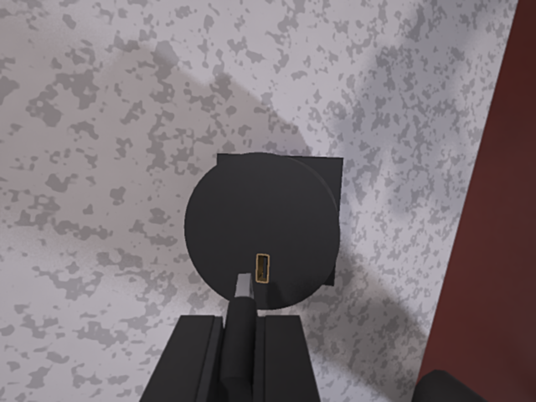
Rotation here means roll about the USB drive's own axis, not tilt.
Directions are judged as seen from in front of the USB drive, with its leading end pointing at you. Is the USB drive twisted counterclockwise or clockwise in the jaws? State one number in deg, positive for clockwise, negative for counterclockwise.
+4
